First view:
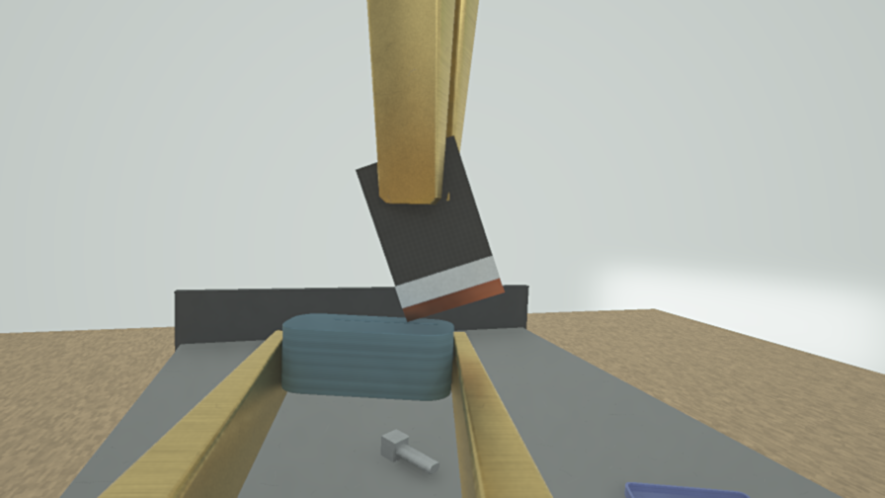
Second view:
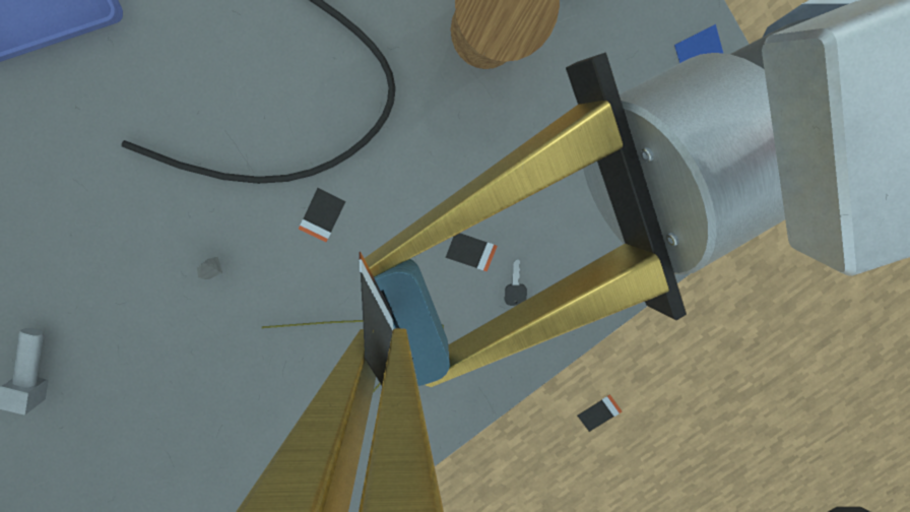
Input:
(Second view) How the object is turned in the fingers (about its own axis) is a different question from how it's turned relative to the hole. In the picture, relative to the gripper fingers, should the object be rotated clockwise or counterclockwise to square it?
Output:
It should be rotated clockwise.

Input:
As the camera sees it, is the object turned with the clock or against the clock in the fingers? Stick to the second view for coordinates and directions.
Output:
against

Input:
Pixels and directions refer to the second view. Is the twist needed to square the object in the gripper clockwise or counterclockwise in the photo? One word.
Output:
clockwise

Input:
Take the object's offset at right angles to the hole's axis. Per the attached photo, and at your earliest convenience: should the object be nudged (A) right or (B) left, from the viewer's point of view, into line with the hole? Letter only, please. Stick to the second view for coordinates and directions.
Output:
A

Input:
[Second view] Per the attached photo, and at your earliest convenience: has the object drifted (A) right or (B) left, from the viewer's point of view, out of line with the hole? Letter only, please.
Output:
B

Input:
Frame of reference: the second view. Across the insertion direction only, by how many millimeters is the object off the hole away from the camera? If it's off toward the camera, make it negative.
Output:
-15.6 mm

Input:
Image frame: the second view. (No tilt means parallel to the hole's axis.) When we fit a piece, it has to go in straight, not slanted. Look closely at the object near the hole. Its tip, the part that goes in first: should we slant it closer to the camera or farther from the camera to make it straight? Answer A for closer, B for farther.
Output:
B

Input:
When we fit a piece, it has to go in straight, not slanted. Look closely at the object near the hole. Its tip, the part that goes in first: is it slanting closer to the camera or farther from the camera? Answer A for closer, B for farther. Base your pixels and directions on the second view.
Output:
A

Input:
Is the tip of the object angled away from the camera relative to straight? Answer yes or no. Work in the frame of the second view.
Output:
no

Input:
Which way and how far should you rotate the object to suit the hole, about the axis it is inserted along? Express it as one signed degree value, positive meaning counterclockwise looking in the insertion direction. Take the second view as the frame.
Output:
+2°

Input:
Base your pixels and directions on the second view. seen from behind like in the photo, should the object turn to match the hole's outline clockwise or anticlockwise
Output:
anticlockwise

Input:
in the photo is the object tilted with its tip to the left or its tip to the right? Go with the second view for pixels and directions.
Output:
left

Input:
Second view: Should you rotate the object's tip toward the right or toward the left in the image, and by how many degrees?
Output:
Toward the right, 13°

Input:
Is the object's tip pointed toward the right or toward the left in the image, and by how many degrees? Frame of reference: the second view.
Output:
Toward the left, 13°
